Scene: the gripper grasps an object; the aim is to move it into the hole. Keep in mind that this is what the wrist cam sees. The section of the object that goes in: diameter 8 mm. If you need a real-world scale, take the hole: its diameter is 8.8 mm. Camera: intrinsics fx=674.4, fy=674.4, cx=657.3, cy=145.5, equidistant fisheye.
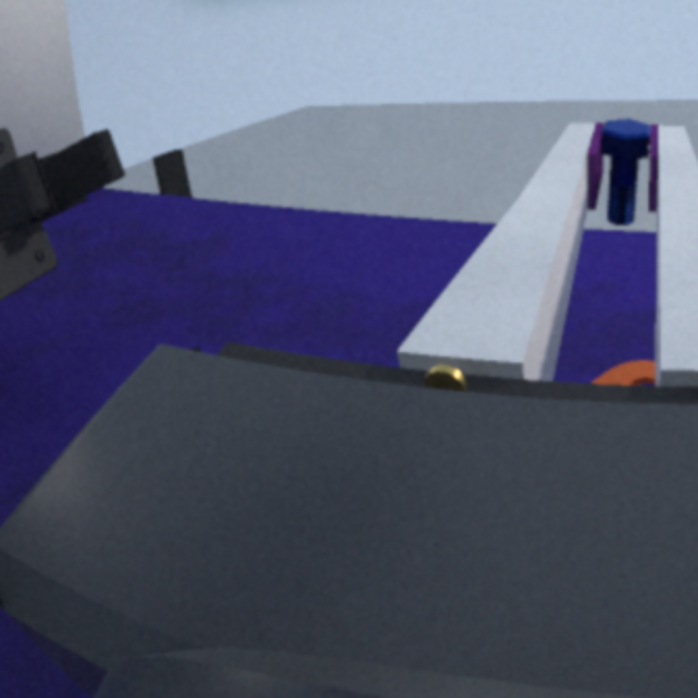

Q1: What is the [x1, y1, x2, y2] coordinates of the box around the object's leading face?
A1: [606, 213, 634, 226]
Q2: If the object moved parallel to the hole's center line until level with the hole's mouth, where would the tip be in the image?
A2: (632, 374)
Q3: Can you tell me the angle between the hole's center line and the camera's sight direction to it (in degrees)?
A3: 55 deg
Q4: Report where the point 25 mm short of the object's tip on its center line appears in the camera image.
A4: (626, 135)
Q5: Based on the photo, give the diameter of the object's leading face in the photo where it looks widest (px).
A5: 28 px
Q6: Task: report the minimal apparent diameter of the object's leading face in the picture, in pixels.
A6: 13 px
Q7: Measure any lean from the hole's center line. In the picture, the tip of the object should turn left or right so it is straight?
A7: right
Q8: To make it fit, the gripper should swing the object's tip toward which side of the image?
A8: Right
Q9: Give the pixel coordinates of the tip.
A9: (620, 219)
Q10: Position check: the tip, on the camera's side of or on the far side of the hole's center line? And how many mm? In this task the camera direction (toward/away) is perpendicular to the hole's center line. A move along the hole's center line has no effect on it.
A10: far side, 6 mm
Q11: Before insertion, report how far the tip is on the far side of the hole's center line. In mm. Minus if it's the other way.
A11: 6
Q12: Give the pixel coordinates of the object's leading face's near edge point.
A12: (620, 226)
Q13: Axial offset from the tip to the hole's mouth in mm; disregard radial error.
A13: 51 mm
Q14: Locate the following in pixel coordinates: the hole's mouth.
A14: (644, 385)
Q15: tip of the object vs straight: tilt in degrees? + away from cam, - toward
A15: +8°
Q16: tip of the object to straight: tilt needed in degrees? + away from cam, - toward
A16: -8°
